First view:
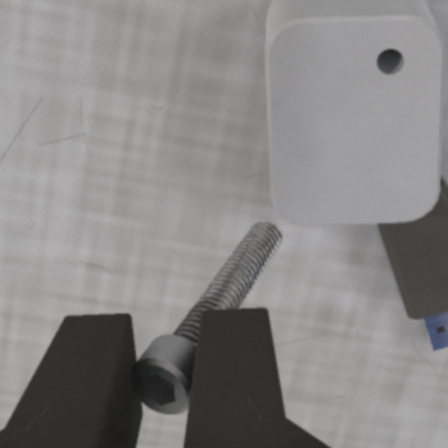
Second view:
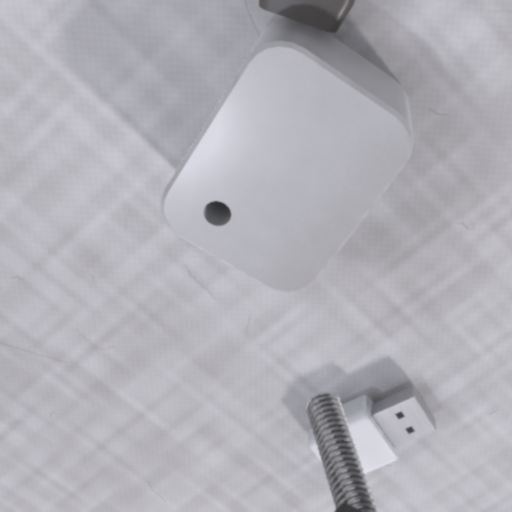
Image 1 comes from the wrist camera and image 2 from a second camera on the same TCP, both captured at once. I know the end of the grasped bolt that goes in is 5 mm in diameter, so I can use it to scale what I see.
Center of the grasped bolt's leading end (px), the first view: (267, 233)
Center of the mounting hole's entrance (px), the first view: (390, 61)
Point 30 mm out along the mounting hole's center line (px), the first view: (411, 129)
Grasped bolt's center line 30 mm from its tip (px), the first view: (171, 371)
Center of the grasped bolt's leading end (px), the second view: (322, 403)
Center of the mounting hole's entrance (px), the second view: (217, 213)
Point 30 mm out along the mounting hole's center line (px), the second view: (183, 294)
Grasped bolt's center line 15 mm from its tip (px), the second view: (350, 490)
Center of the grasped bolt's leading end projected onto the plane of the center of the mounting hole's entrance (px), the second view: (337, 247)
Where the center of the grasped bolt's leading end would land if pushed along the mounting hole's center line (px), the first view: (271, 99)

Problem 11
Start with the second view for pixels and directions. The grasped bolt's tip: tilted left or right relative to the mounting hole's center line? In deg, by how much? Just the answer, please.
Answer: Left, 19°

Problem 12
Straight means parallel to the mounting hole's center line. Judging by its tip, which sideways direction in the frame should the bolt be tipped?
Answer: Right

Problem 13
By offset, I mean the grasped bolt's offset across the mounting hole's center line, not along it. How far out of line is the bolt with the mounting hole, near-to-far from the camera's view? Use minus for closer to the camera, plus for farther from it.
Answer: +0.7 mm

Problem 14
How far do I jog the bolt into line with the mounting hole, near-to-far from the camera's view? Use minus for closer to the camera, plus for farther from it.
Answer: -0.7 mm

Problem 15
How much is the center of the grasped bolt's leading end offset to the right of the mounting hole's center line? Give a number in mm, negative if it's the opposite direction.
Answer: 24.0

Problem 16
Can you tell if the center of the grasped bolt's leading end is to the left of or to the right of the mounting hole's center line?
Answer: Right

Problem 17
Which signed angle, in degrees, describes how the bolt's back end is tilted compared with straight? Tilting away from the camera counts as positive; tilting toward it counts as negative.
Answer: +6°
